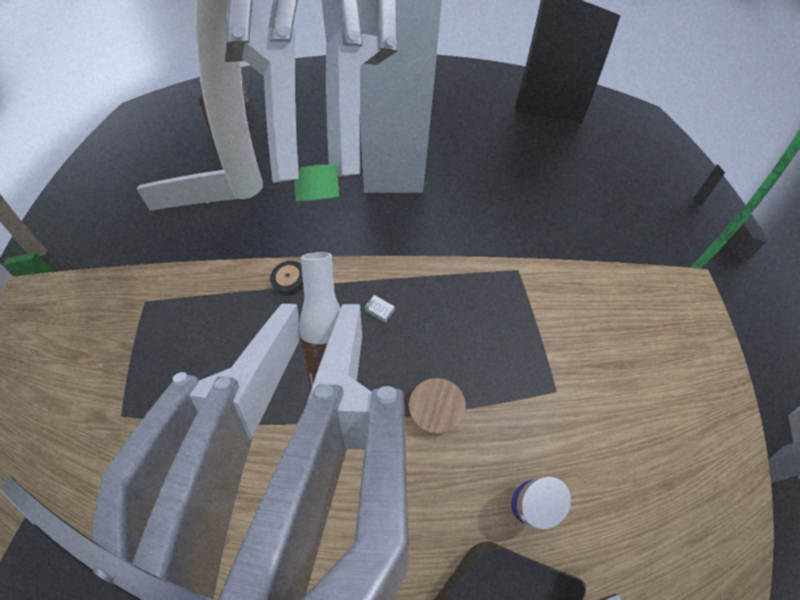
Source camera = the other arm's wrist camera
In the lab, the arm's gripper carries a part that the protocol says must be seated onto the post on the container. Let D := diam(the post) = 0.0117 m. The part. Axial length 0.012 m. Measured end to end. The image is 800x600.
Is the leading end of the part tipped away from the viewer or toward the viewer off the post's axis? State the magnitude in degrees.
Toward, 1°

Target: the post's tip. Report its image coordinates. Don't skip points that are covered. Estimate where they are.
(316, 255)

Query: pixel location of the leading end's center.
(317, 198)

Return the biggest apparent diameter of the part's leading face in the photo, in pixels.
43 px

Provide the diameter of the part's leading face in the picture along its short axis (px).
1 px

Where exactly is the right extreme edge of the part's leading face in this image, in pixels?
(338, 196)

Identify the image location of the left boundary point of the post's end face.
(301, 257)

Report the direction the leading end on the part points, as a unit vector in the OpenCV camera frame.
[0.04, 0.94, 0.34]

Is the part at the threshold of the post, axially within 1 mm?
No

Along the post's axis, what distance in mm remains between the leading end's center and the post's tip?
21.2 mm

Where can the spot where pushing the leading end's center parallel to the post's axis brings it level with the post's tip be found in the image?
(320, 255)

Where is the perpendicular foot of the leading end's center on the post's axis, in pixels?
(313, 199)

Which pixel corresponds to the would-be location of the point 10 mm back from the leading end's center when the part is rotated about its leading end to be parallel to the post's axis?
(316, 171)

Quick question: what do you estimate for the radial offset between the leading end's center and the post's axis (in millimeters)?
1.6 mm
